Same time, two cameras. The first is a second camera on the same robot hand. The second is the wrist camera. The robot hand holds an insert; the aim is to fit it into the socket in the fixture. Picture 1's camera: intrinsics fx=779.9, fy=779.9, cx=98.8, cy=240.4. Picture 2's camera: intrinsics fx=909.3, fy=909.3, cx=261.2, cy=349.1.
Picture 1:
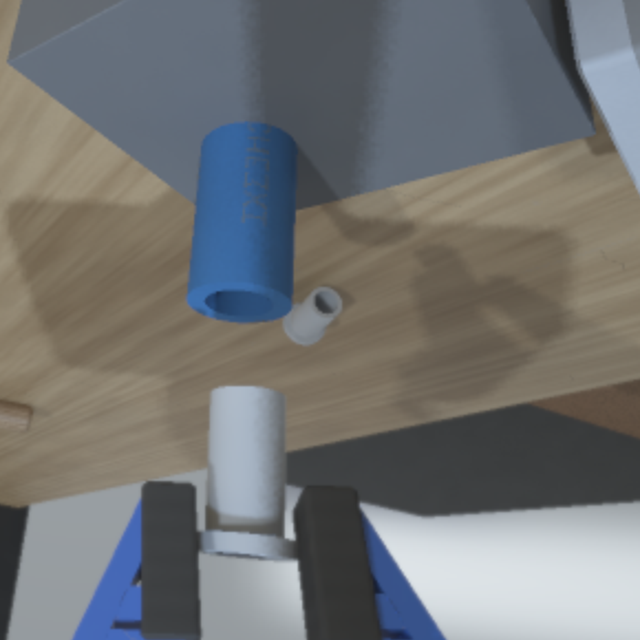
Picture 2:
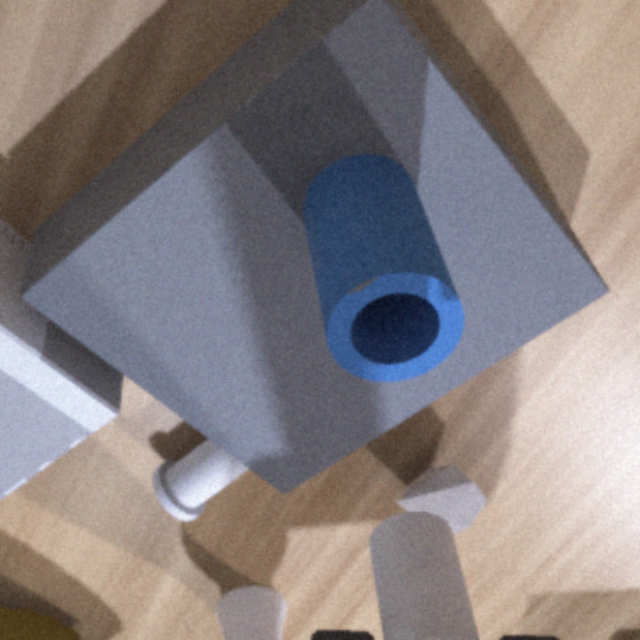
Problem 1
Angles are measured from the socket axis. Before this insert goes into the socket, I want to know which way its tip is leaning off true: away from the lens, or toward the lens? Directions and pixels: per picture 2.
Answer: Away from the lens

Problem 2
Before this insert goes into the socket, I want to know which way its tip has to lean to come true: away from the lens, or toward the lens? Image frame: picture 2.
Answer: Toward the lens

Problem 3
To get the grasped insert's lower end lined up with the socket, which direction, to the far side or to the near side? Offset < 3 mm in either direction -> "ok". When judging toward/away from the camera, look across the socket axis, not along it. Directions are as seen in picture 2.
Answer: near side

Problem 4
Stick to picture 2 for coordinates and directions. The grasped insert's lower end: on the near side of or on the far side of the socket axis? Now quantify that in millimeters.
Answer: far side, 15 mm
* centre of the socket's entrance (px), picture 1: (238, 303)
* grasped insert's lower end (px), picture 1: (247, 395)
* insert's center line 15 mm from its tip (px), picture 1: (244, 518)
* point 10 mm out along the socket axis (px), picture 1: (234, 365)
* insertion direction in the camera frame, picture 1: [0.14, -0.89, 0.44]
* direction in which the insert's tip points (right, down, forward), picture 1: [0.10, -0.91, 0.41]
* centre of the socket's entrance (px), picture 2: (395, 329)
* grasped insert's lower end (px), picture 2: (410, 540)
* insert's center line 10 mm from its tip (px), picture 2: (425, 614)
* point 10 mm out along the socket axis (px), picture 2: (411, 385)
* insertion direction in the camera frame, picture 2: [-0.06, -0.63, 0.78]
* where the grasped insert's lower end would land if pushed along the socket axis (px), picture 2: (383, 423)
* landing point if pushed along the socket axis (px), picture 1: (255, 262)

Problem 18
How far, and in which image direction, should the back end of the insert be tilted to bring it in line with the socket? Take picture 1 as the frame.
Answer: 2° to the left
